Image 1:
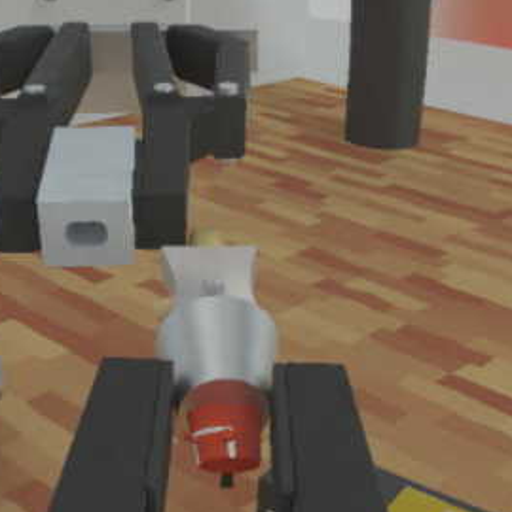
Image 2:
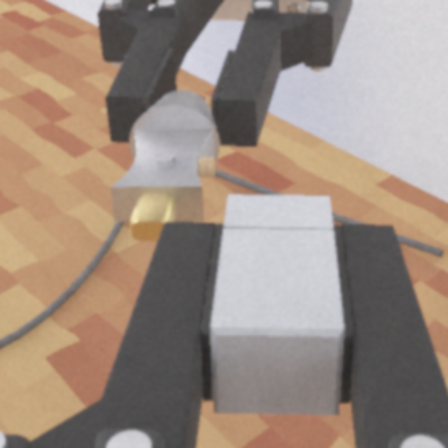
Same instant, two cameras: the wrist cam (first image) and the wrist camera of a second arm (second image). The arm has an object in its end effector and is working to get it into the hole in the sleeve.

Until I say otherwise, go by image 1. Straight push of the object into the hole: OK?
Not yet. Move the object 0.0220 m left. Then guide it straight in.
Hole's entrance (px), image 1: [86, 234]
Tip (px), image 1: [206, 238]
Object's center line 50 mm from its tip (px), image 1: [223, 408]
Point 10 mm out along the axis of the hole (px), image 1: [82, 260]
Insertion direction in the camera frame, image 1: [-0.07, -0.48, 0.87]
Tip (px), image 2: [149, 231]
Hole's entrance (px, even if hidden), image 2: [278, 231]
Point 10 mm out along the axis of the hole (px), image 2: [278, 202]
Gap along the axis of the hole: 0.0009 m
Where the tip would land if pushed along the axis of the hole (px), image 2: [148, 234]
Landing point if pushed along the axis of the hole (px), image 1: [206, 236]
